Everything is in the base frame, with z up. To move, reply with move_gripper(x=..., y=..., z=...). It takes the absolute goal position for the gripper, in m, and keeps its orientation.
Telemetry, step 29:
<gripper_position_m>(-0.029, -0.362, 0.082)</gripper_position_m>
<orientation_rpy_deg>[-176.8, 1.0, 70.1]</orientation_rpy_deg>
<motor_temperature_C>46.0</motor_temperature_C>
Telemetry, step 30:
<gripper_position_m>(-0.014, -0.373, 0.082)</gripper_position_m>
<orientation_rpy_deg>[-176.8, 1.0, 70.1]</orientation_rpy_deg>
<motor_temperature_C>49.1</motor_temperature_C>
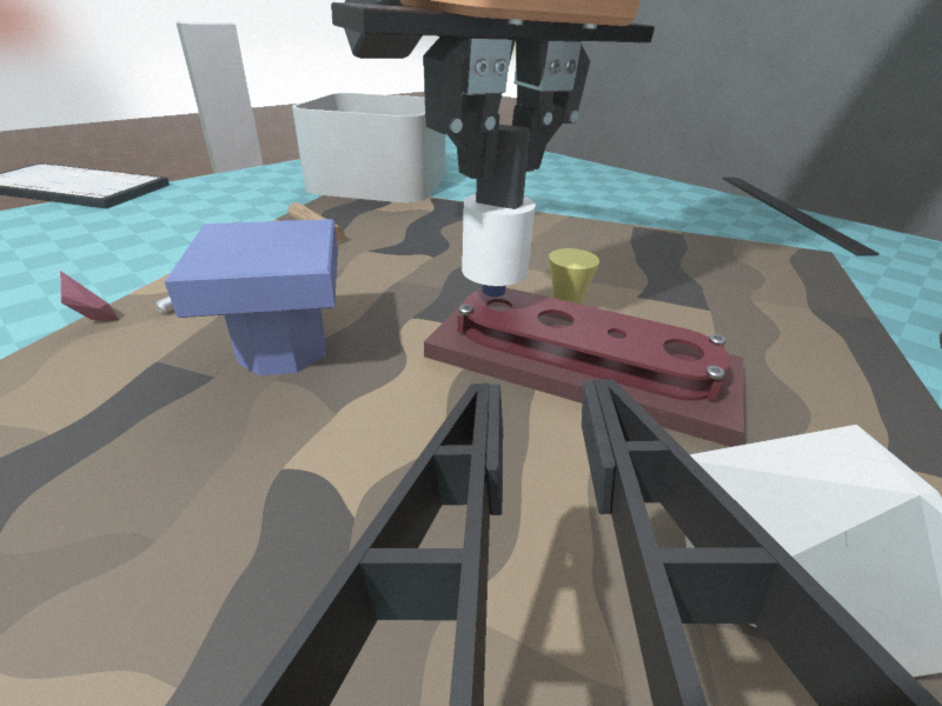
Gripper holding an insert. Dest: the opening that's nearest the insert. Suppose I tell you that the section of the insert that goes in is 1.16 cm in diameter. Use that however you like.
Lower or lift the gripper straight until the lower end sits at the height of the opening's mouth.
move_gripper(x=-0.014, y=-0.373, z=0.077)
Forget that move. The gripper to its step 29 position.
move_gripper(x=-0.029, y=-0.362, z=0.082)
